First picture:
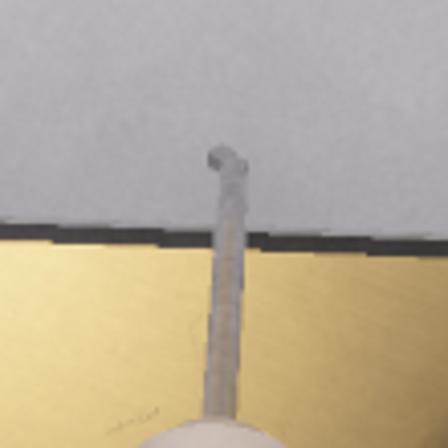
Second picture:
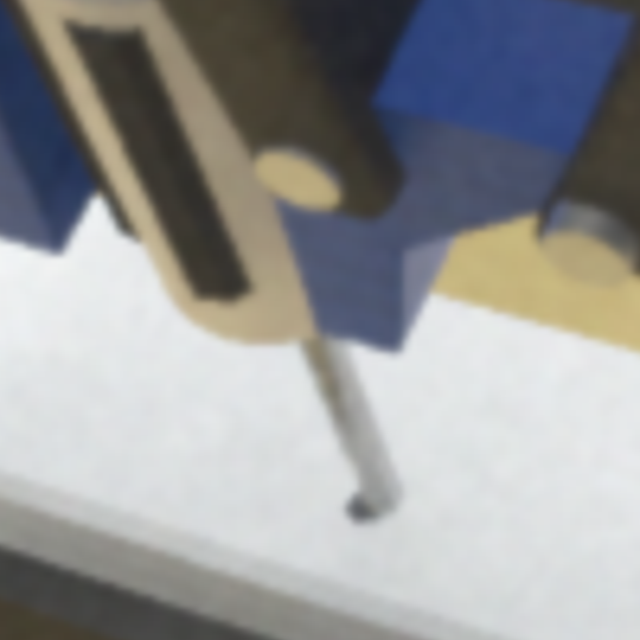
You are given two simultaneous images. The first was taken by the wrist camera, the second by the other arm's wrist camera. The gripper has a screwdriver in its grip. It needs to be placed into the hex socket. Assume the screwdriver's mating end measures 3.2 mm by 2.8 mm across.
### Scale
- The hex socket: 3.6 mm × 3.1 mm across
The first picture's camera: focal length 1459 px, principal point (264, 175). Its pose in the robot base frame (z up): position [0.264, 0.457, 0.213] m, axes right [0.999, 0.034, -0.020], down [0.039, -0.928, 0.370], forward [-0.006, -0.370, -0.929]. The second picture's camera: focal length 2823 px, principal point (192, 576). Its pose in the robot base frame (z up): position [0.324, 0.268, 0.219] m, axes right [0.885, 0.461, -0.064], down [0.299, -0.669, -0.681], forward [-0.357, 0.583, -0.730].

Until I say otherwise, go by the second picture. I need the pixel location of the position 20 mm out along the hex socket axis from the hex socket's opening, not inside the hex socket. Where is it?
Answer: (361, 307)
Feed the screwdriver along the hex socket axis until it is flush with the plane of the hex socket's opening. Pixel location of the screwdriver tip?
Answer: (384, 513)
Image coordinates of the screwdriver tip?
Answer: (384, 498)
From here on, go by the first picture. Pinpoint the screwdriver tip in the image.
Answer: (234, 164)
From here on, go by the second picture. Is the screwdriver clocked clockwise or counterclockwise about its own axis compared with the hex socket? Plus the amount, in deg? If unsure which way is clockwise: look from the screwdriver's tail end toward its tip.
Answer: Can't tell exactly from this view: probably between 17 degrees clockwise and 16 degrees counterclockwise. I'd look again from closer, or from another side.
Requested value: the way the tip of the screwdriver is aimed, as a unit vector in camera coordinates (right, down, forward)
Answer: [0.23, 0.39, 0.89]
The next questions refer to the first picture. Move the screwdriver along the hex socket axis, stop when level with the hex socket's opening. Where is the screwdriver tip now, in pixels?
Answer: (235, 159)
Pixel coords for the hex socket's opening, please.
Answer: (221, 158)
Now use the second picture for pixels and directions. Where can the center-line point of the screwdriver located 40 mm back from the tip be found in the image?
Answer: (277, 232)
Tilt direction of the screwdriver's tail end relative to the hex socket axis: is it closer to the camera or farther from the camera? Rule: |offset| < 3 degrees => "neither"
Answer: closer
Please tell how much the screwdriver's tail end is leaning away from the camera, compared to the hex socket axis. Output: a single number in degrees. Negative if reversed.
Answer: -20
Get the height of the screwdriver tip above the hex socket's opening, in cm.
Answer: 0.15 cm
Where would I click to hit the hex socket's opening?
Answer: (366, 507)
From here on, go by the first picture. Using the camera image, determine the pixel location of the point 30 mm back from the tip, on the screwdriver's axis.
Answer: (220, 387)
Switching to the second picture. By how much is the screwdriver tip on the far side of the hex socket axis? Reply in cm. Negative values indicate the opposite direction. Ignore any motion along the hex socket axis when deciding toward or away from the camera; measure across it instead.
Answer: -0.07
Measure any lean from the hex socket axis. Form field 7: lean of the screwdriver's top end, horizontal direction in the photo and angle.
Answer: Left, 9°
